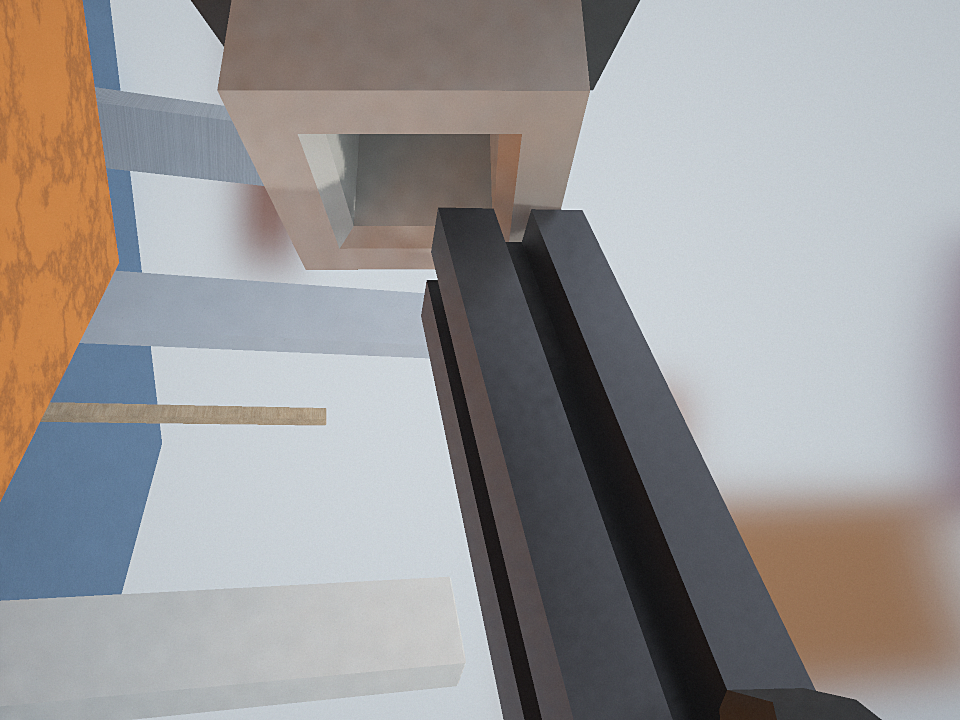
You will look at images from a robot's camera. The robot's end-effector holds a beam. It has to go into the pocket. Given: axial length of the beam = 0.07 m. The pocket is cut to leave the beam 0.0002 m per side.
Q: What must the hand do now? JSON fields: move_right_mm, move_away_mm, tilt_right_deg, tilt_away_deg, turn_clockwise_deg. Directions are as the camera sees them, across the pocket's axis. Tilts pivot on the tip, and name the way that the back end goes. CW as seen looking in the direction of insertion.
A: {"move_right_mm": -8.1, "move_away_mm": -7.1, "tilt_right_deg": -10, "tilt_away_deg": 18, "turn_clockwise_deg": -11}

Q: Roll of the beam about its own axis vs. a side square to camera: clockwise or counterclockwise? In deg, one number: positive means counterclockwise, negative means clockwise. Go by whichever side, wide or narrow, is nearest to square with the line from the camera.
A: -24.8

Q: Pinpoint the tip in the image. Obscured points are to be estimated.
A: x=497, y=265

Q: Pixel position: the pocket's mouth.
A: x=418, y=199

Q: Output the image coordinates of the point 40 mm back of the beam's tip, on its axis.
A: x=626, y=659

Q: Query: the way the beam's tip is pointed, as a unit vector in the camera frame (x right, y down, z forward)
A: [-0.21, -0.77, 0.61]

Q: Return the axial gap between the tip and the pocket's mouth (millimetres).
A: 3.6 mm

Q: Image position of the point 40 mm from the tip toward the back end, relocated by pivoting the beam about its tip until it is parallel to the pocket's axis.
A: x=510, y=682

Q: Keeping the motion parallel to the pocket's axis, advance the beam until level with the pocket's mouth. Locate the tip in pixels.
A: x=496, y=237

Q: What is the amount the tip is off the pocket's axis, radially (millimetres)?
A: 10.7 mm
